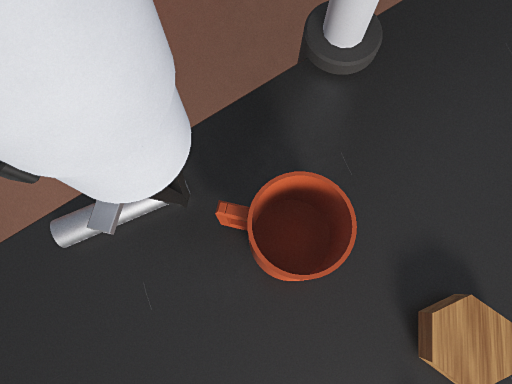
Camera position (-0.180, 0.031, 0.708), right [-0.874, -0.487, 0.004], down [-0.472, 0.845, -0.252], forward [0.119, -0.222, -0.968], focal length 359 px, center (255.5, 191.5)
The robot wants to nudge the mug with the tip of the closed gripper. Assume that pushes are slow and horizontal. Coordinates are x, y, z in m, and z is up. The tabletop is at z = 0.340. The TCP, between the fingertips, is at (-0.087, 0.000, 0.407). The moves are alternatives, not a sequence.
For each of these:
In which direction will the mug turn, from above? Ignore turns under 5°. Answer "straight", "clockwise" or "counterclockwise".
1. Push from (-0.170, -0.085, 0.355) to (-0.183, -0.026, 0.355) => straight
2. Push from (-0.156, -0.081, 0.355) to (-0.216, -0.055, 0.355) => clockwise
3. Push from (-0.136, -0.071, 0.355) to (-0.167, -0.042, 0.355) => straight
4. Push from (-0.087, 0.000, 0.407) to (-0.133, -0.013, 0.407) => straight
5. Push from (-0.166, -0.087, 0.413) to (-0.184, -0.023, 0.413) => straight
